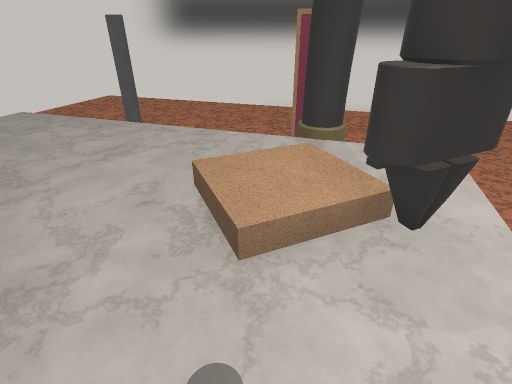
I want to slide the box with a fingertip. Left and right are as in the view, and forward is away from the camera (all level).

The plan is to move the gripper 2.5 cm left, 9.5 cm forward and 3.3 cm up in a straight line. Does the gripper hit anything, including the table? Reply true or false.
true
